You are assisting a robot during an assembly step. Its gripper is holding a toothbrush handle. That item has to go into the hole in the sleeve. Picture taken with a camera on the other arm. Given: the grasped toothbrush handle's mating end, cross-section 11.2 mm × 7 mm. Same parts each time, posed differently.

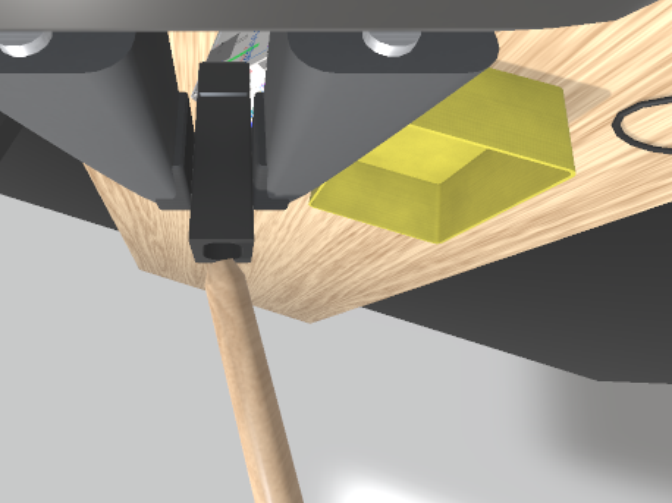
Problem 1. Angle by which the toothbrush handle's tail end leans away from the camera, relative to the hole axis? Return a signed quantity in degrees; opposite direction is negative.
14
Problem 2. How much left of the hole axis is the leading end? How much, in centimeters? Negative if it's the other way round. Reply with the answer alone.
0.03
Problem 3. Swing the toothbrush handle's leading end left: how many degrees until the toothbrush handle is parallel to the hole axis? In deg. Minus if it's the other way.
-15

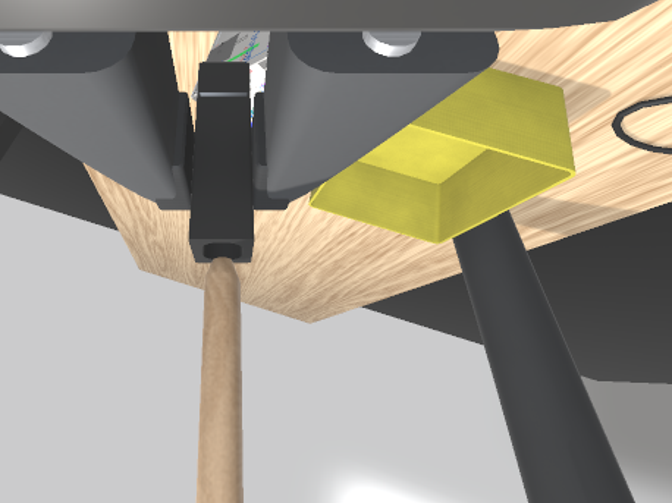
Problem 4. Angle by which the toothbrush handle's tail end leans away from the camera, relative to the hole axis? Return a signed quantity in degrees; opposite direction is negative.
-5
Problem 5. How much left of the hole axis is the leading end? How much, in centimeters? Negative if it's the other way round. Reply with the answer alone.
-0.03
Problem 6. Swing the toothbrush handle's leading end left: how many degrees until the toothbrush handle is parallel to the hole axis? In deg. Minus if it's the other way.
0

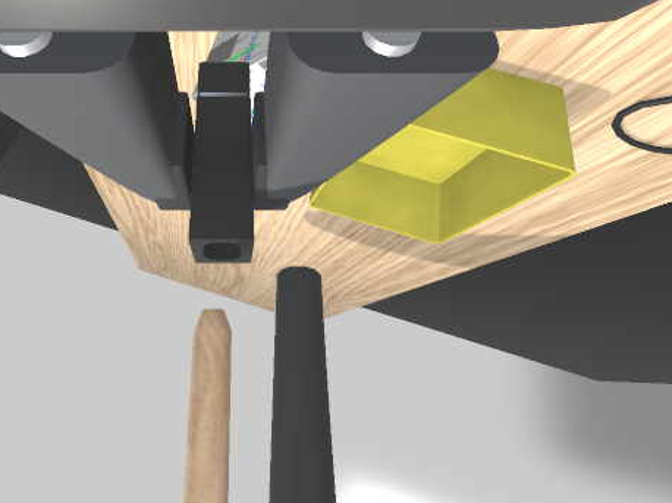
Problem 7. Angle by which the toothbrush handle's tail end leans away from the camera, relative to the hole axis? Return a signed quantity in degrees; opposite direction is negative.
1
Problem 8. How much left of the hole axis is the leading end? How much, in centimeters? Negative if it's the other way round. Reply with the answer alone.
0.17
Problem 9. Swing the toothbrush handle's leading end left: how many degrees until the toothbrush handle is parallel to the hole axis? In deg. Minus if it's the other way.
1
